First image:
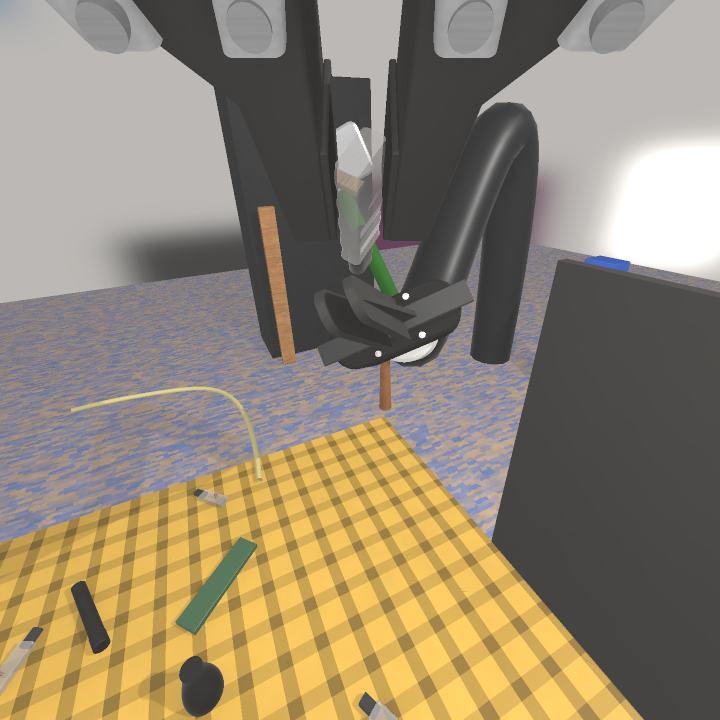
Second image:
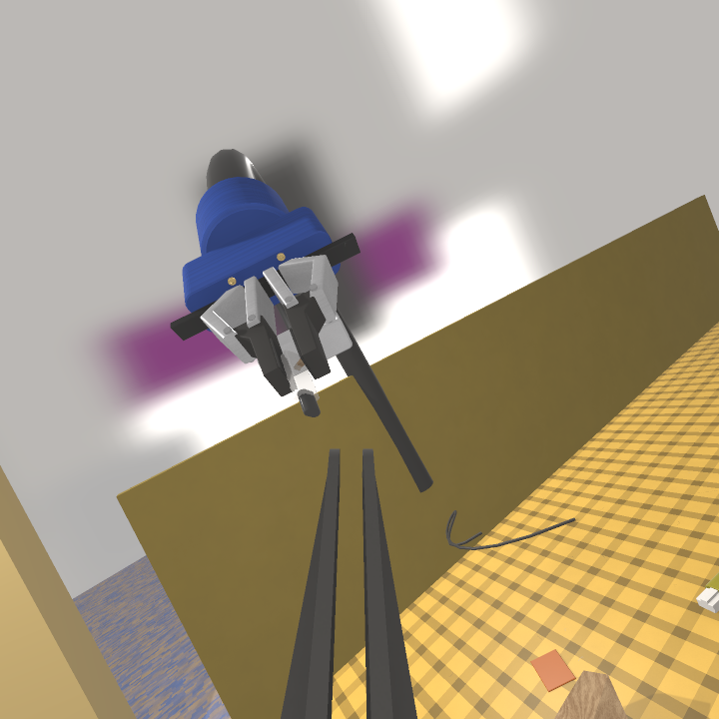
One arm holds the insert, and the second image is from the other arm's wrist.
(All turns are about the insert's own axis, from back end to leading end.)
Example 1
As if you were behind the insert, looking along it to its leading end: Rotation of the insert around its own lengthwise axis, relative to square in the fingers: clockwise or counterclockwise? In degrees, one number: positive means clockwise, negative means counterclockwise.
31.0
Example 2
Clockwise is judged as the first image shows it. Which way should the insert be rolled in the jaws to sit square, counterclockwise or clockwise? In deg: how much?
counterclockwise, 31.0°
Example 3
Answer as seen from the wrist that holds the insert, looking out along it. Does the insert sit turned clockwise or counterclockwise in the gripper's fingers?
clockwise
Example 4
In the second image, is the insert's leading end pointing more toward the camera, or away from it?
toward
